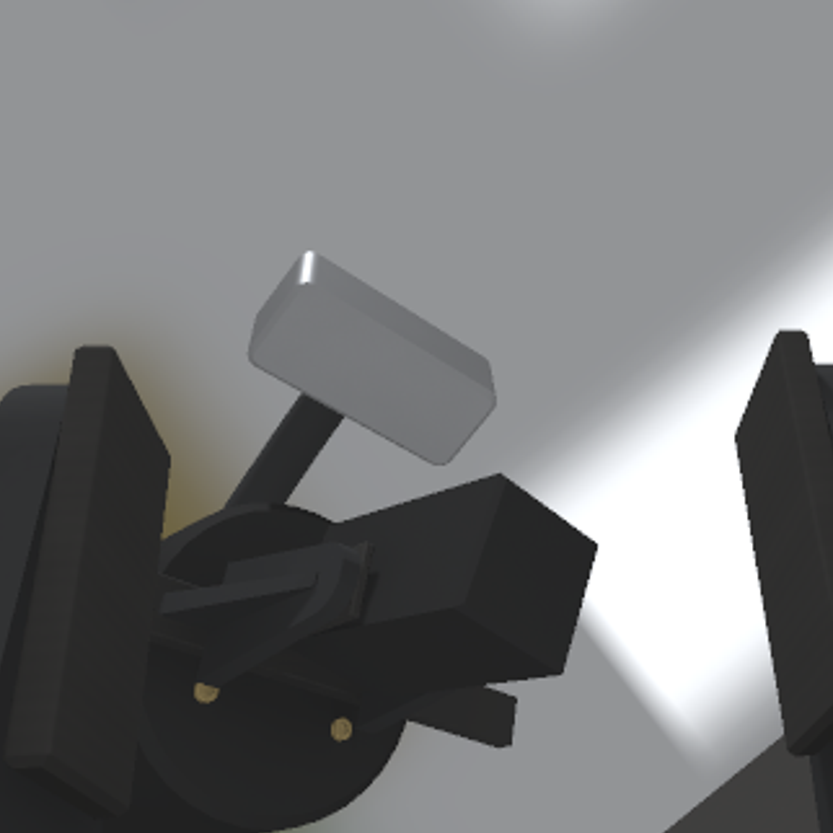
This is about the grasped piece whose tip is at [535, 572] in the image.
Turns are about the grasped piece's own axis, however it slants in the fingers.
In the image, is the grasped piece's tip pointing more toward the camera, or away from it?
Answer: toward
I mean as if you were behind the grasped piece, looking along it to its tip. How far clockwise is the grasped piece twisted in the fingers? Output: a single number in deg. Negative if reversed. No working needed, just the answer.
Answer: -9
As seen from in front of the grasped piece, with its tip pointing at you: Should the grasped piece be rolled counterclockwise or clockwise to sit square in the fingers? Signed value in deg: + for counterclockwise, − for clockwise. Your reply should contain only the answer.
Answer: 9
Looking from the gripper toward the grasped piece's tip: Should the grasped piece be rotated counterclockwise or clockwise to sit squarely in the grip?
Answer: clockwise
